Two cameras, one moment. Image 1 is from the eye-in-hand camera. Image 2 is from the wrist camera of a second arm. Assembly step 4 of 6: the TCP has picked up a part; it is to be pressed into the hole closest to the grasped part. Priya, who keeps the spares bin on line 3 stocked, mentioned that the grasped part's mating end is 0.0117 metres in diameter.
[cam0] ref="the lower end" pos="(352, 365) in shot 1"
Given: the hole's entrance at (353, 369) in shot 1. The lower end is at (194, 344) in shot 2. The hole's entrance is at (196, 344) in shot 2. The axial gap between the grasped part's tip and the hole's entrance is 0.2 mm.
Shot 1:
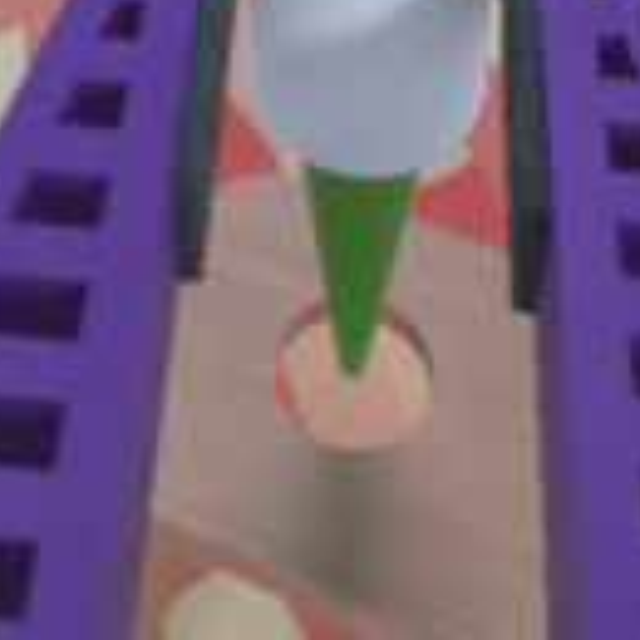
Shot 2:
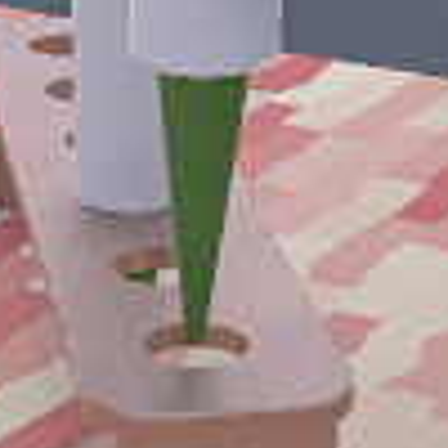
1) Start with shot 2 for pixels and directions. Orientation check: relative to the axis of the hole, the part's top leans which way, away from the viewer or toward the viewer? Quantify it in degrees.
0°

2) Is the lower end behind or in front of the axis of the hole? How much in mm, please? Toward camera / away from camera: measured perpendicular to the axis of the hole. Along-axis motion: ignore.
0 mm
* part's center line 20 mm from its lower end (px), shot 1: (358, 223)
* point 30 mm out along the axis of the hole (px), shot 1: (363, 149)
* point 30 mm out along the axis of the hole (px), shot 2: (203, 117)
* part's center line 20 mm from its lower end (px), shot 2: (199, 196)
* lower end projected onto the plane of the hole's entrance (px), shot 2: (194, 345)
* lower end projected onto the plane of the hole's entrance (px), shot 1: (352, 366)
